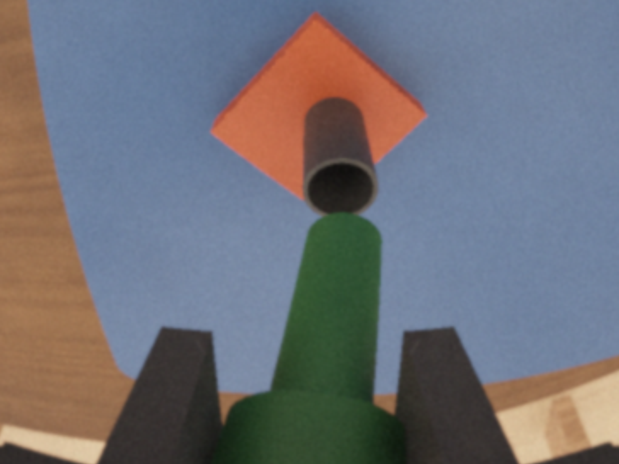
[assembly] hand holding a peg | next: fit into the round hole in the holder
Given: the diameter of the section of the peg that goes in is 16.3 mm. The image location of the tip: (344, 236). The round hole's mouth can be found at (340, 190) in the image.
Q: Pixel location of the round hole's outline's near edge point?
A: (337, 162)
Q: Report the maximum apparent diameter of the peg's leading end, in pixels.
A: 60 px
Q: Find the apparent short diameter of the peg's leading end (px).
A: 44 px
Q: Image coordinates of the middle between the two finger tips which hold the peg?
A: (307, 386)
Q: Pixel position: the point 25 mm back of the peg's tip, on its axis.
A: (332, 324)
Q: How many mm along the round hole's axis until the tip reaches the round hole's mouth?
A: 20.2 mm
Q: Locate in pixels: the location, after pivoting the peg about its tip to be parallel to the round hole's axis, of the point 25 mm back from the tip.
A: (353, 323)
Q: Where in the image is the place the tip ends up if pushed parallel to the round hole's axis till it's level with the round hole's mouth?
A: (339, 185)
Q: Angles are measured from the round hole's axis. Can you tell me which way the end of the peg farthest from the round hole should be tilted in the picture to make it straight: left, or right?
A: Right
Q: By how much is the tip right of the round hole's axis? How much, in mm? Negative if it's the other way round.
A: -0.1
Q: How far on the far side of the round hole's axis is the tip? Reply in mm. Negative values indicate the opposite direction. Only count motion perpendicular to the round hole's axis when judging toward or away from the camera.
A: -1.6
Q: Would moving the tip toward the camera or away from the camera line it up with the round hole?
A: away
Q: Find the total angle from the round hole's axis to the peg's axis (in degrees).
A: 8 deg
